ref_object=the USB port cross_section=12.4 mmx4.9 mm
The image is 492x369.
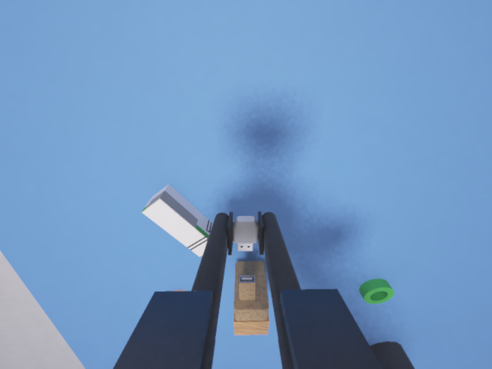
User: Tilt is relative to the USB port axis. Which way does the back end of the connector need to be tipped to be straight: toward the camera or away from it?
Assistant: The back end needs to be tipped away from the camera.
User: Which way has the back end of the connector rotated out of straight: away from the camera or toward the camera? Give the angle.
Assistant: Toward the camera, 6°
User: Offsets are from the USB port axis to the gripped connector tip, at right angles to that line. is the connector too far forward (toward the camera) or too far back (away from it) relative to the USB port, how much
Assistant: too far forward, 2 mm
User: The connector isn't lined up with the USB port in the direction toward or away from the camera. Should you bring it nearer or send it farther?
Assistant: Farther
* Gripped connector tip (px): x=245, y=248
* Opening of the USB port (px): x=247, y=279
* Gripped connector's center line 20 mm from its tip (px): x=245, y=232
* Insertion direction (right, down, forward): [0.01, 0.87, 0.50]
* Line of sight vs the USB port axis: 34°
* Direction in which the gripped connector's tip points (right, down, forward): [-0.02, 0.81, 0.59]
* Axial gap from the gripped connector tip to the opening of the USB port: 42 mm
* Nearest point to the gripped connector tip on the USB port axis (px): x=246, y=247
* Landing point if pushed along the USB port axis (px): x=245, y=280
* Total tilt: 6°
